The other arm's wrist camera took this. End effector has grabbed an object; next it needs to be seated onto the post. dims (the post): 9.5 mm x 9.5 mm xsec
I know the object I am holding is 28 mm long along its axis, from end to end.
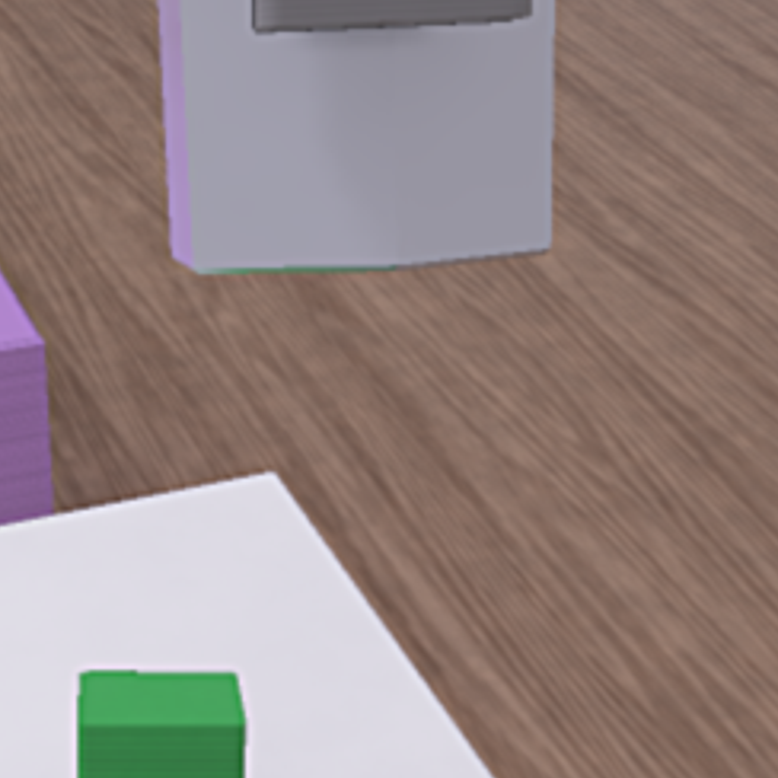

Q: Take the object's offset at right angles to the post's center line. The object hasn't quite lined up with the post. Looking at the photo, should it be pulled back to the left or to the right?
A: It should be pulled back to the left.

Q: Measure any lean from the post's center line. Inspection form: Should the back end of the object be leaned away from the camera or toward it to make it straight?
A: The back end should be leaned 2° toward the camera.

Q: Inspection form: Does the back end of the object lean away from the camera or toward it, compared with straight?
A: The back end leans 2° away from the camera.

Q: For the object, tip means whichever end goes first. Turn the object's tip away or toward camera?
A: away

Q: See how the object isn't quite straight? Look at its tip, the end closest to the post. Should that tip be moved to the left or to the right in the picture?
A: Left
